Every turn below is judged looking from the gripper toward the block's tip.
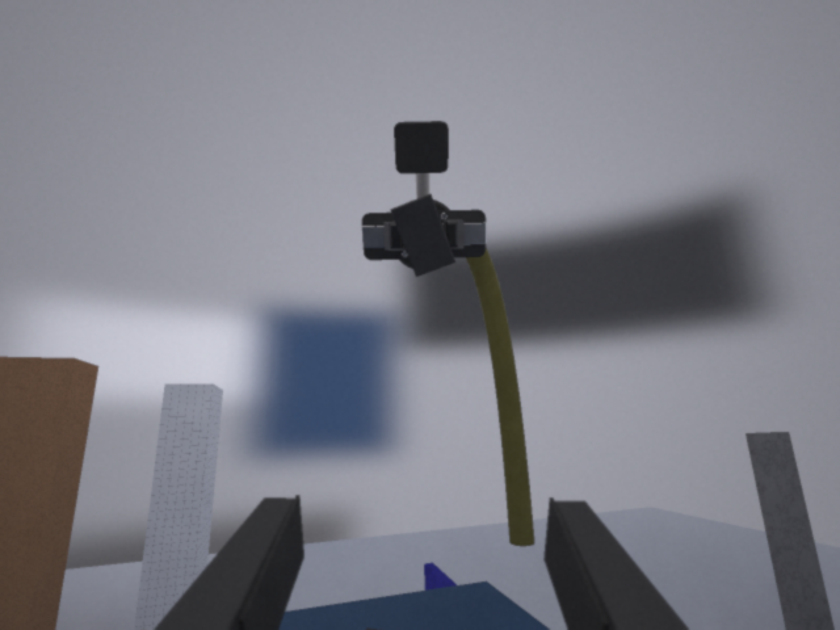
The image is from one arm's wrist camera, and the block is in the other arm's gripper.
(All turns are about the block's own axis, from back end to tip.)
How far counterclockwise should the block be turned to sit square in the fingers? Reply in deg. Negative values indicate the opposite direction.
19

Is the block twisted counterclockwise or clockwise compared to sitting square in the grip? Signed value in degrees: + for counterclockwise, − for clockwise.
-19
